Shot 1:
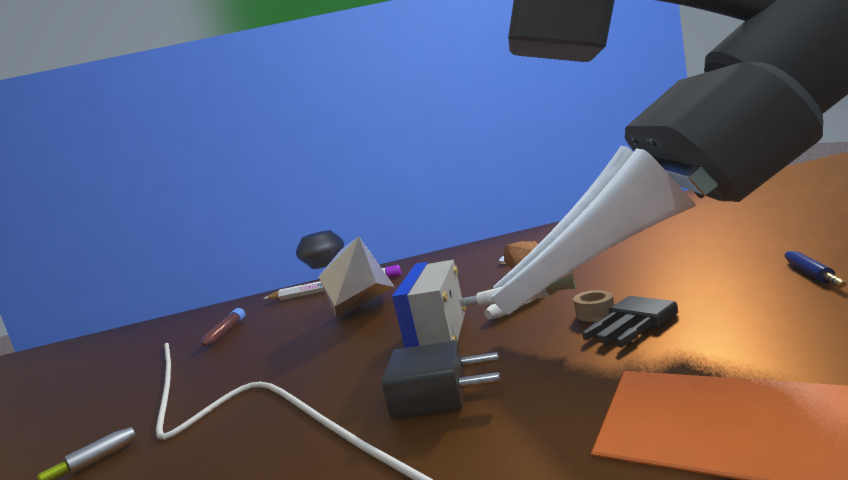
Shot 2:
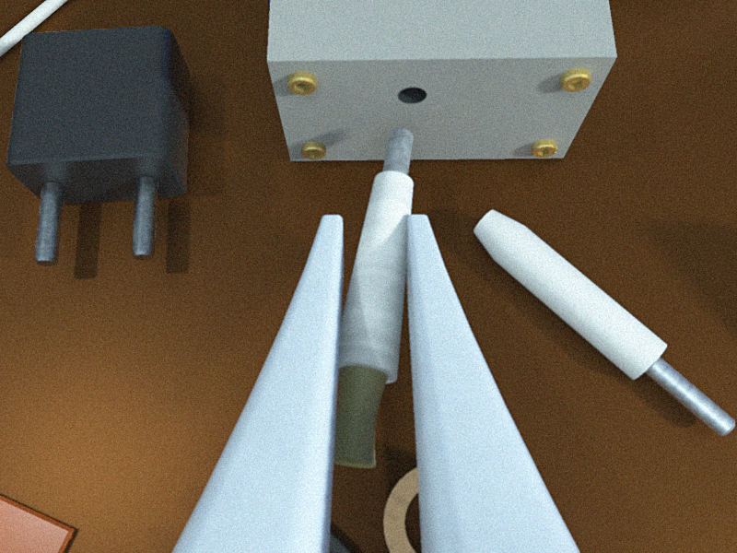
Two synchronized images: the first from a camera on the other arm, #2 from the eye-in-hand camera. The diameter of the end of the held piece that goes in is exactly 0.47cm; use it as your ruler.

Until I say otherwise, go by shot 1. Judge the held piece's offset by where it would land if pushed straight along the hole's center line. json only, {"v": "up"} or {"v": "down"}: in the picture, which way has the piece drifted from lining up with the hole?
{"v": "down"}
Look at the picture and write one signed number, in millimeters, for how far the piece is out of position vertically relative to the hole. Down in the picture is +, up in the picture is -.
+6 mm
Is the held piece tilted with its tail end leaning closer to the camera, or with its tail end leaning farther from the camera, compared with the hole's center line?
Closer
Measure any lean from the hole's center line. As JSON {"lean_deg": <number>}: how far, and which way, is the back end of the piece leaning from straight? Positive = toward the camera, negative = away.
{"lean_deg": 10}
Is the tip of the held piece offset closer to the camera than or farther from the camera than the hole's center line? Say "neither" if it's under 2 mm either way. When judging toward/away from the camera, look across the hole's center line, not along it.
neither
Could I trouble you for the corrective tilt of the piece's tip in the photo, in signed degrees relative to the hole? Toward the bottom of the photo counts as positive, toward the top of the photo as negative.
-2°
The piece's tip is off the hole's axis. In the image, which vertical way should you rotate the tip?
Up
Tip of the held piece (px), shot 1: [461, 302]
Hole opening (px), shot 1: [450, 293]
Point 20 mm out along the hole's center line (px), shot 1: [486, 288]
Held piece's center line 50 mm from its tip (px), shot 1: [551, 285]
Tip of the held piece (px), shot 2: [401, 135]
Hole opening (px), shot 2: [412, 95]
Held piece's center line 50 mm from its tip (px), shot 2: [360, 391]
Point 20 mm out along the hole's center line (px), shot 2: [415, 193]
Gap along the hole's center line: 5 mm
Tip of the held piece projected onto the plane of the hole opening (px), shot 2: [400, 112]
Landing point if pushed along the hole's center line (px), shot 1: [452, 304]
